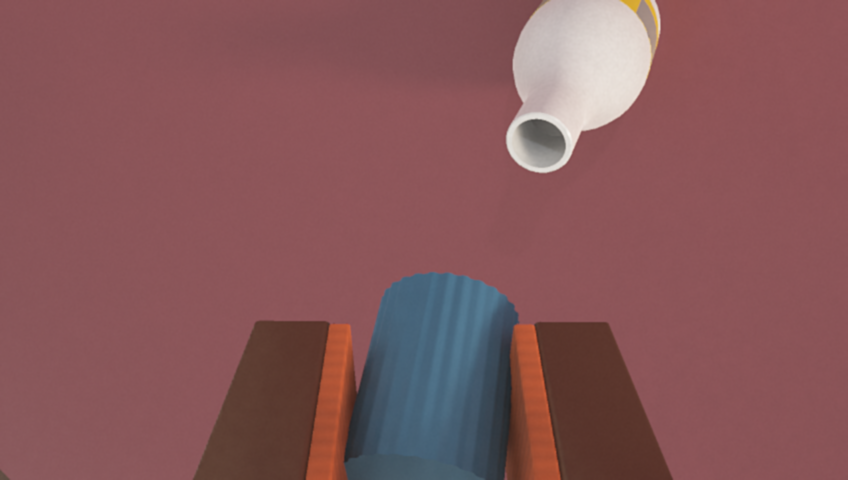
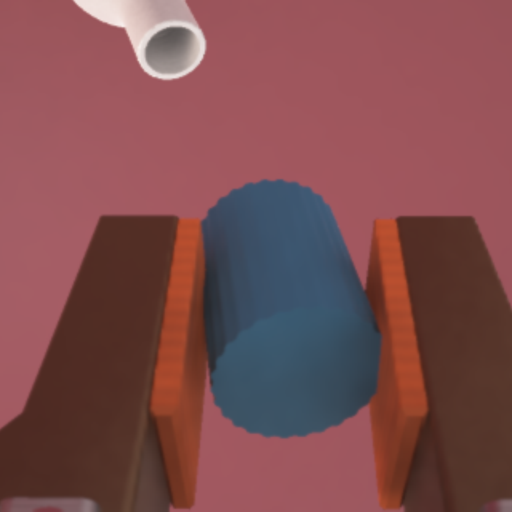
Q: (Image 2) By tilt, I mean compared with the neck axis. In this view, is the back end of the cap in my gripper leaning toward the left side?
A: Yes
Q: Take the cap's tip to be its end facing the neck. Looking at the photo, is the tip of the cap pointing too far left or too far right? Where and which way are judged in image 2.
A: It's pointing too far right.
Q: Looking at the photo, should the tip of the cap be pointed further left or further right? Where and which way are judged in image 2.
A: It should be pointed further left.
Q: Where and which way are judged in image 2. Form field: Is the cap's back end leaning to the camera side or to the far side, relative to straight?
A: The back end leans 15.1° to the camera side.
